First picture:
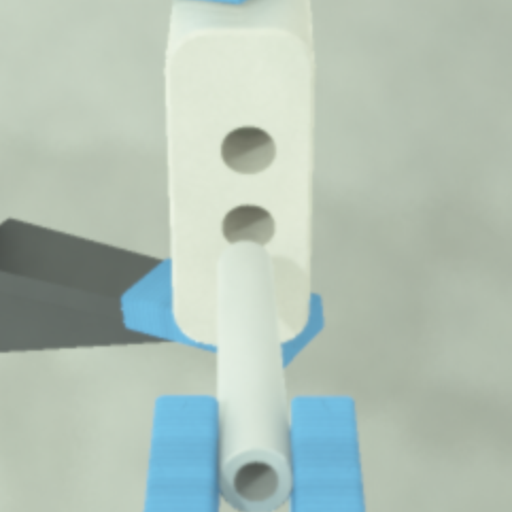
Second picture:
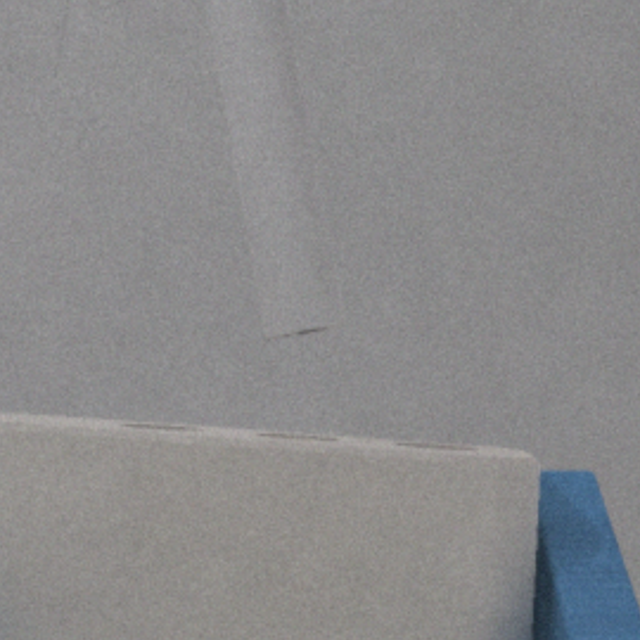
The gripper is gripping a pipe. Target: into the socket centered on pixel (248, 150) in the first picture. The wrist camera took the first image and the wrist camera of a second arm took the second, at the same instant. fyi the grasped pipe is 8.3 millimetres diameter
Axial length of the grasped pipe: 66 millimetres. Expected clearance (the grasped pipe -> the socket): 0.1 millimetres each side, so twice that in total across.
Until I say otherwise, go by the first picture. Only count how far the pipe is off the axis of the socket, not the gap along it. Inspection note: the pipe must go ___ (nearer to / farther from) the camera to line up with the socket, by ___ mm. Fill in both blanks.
Nearer to, 14.3 mm

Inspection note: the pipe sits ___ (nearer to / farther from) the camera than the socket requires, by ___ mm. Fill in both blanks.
Farther from, 14.3 mm

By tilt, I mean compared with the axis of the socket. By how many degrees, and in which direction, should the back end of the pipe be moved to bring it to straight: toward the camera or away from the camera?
14°, away from the camera

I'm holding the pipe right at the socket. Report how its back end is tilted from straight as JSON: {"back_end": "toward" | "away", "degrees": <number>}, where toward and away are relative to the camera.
{"back_end": "toward", "degrees": 14}
